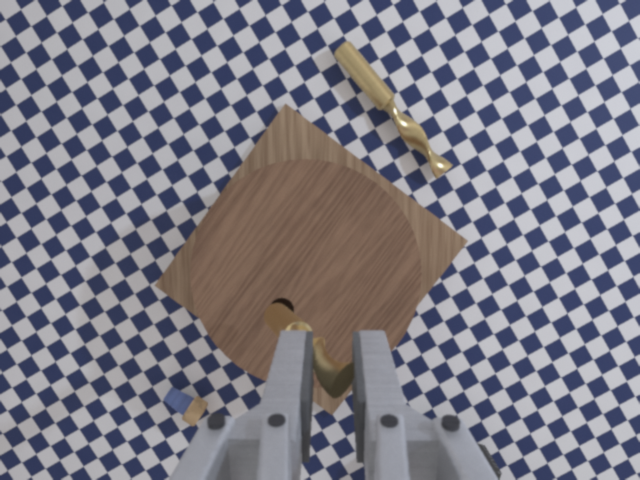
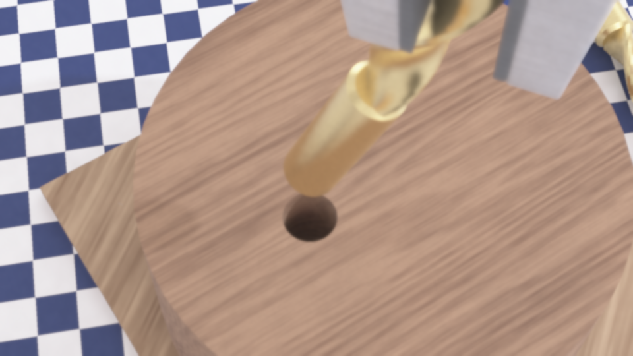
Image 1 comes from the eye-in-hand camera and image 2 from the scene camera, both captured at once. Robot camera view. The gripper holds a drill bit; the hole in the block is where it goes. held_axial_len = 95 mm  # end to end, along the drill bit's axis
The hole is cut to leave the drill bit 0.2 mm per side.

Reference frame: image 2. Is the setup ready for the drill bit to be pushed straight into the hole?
No. Tilt the drill bit's tail end 18 degrees left and 6 degrees away from the camera, pivoting on its leading end. Move the drill bit 1.8 mm towards the camera. Then guide it straight in.
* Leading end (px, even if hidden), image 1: (276, 315)
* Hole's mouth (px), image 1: (281, 309)
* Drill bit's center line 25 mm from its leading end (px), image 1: (288, 327)
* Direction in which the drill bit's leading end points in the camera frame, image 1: [-0.30, -0.07, 0.95]
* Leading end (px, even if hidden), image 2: (308, 172)
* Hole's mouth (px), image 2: (309, 217)
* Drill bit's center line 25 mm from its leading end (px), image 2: (347, 126)
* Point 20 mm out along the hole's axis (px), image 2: (310, 176)
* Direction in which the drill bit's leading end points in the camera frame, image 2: [-0.32, 0.37, 0.87]
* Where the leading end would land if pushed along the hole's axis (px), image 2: (308, 210)
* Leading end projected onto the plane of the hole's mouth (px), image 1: (280, 306)
